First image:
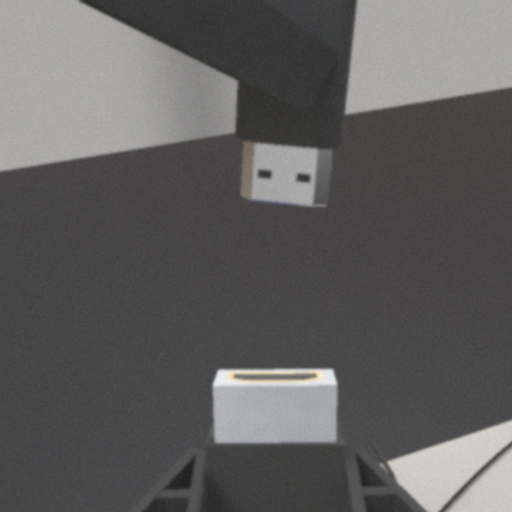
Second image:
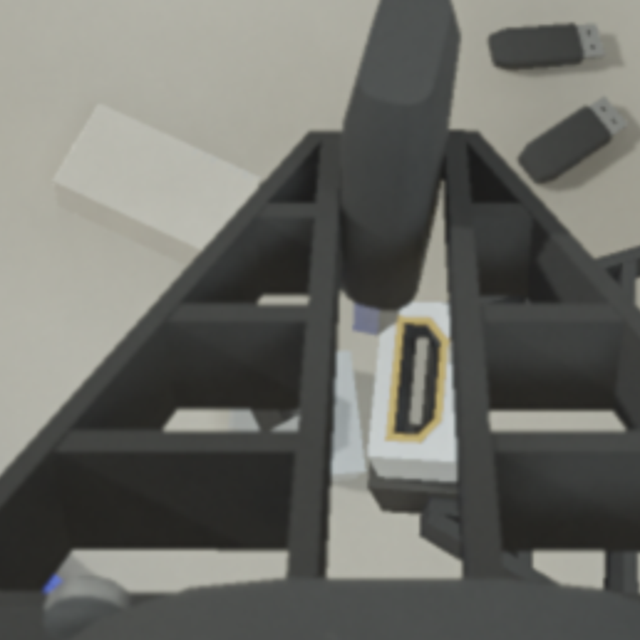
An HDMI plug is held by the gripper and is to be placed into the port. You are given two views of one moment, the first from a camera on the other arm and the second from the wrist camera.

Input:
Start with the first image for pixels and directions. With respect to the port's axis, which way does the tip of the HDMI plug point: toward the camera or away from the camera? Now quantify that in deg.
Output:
Away, 10 degrees
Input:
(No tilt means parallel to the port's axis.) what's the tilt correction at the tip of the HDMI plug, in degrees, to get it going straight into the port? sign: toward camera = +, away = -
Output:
+10°
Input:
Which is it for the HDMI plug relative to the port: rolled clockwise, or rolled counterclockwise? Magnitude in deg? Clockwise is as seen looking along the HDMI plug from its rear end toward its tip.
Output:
Clockwise, 7 degrees
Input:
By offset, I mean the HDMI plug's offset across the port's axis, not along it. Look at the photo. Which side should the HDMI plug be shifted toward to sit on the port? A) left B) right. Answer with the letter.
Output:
A
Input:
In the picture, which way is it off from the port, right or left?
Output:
right
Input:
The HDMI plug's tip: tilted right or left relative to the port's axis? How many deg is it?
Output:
Left, 5 degrees
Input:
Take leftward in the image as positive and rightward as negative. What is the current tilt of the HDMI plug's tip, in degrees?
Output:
5°
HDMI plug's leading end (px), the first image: [283, 201]
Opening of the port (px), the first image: [275, 377]
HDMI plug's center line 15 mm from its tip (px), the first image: [291, 101]
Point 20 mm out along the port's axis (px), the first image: [274, 259]
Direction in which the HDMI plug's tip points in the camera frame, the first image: [-0.08, 0.90, 0.43]
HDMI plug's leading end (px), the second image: [387, 278]
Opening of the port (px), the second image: [418, 378]
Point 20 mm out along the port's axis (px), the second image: [397, 323]
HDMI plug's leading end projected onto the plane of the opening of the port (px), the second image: [419, 365]
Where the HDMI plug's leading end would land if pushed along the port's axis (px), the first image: [284, 377]
